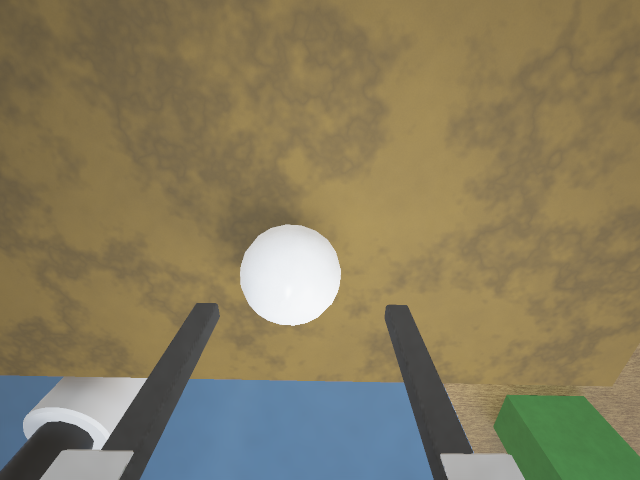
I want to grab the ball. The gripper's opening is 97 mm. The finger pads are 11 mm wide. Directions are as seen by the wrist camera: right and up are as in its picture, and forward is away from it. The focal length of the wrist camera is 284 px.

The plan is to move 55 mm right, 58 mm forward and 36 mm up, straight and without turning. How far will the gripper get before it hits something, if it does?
About 21 mm
